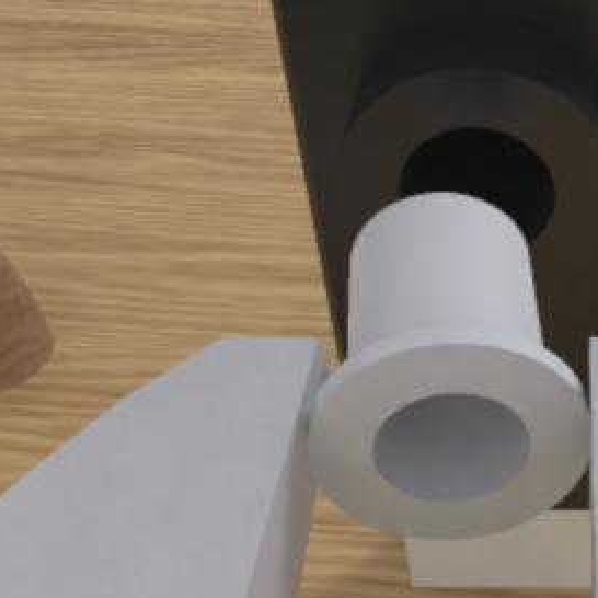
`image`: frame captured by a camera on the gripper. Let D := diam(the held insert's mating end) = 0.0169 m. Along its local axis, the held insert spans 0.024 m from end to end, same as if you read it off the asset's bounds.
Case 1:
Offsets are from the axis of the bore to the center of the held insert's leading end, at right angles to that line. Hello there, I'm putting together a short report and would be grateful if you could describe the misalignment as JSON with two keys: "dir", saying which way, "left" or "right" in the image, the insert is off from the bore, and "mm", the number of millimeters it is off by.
{"dir": "left", "mm": 2.8}
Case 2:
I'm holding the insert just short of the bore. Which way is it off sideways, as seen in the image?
Left.
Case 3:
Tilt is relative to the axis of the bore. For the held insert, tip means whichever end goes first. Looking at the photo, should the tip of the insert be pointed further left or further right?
It should be pointed further right.
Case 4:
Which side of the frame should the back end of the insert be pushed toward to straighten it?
Left
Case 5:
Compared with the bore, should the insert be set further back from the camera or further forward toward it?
Further back
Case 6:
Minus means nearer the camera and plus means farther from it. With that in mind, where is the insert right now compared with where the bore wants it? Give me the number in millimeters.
-3.9 mm
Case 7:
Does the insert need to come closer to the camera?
No.
